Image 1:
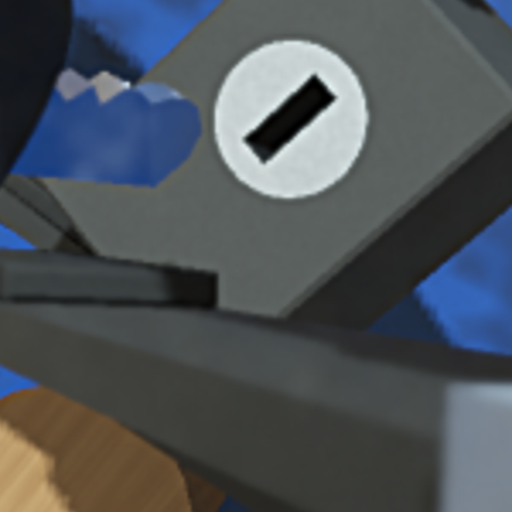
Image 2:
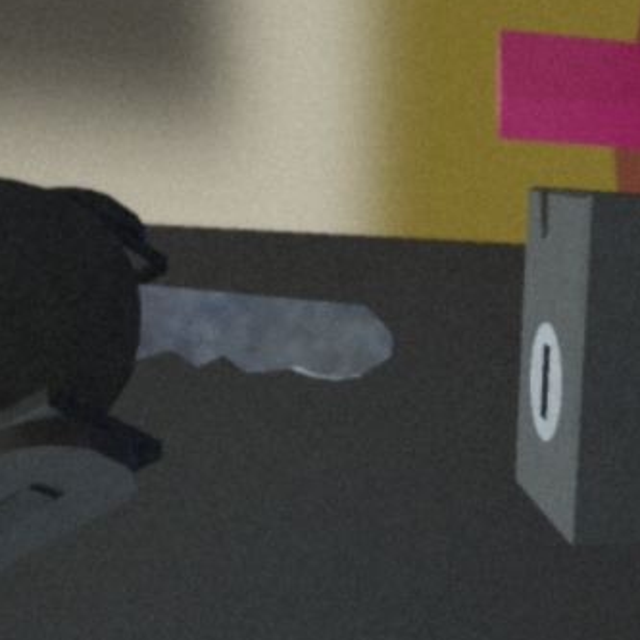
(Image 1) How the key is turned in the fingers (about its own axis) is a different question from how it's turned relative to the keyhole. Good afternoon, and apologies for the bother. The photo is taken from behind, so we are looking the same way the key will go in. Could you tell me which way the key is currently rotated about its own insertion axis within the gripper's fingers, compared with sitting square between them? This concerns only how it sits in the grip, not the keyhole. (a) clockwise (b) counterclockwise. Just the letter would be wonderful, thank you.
a

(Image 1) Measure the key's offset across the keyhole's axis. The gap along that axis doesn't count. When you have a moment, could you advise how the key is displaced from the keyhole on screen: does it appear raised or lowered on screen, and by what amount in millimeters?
Lowered, 3 mm

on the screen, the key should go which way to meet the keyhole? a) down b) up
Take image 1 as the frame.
b

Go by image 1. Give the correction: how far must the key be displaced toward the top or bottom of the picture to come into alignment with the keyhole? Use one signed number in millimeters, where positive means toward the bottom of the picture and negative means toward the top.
-3 mm

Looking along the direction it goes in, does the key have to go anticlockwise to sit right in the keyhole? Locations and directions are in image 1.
No

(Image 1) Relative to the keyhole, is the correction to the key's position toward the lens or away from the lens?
Toward the lens

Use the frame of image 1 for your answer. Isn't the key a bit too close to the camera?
No

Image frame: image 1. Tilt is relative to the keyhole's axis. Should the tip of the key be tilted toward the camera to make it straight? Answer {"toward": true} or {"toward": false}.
{"toward": false}

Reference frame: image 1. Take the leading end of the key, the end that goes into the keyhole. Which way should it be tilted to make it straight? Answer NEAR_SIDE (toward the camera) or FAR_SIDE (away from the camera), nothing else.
FAR_SIDE
